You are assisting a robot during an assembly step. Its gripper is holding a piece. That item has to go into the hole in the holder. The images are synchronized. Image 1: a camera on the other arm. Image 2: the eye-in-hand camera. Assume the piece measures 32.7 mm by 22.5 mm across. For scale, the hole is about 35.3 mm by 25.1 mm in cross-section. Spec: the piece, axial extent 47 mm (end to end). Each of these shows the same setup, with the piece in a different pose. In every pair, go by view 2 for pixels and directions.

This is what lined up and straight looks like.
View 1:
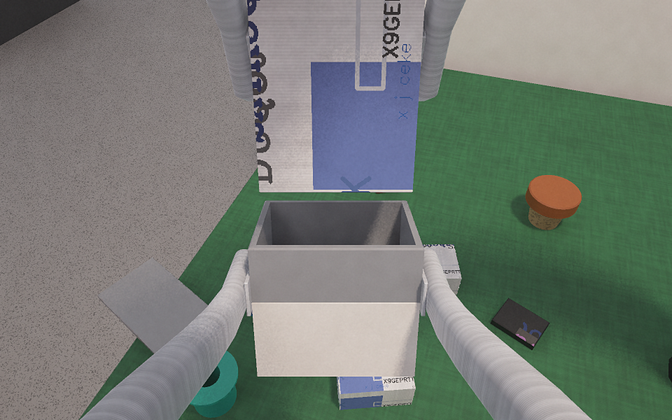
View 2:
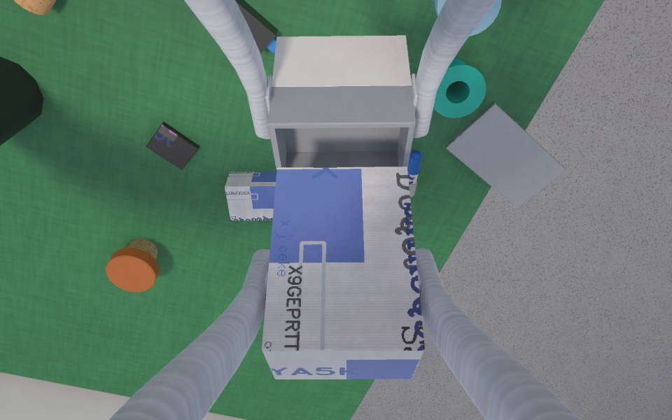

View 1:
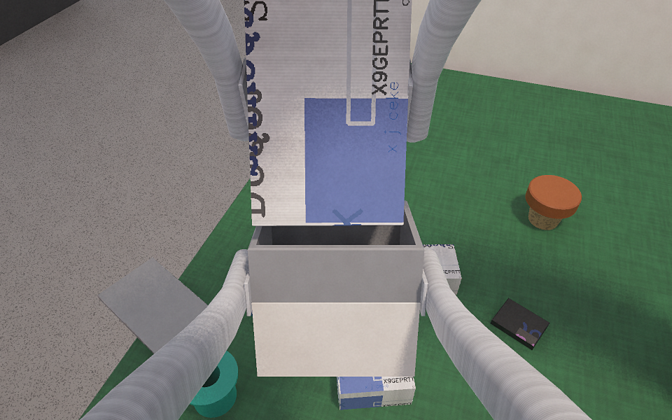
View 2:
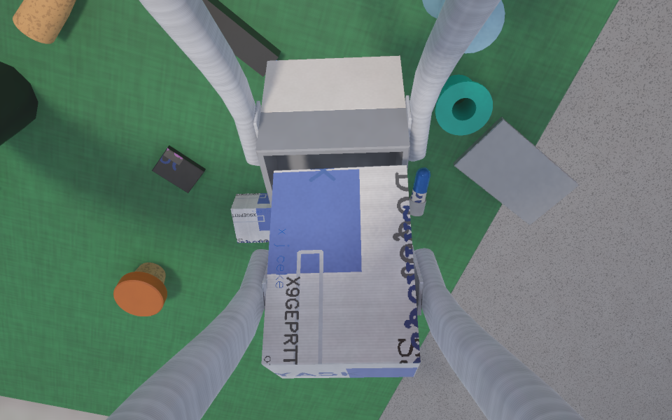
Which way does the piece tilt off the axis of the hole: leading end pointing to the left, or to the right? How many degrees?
0°
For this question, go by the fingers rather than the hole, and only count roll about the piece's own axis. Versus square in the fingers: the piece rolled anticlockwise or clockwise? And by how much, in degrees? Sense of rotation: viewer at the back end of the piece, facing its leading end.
Anticlockwise, 4°
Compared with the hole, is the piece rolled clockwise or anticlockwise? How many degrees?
Anticlockwise, 2°
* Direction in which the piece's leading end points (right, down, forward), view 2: [0.00, -0.90, 0.43]
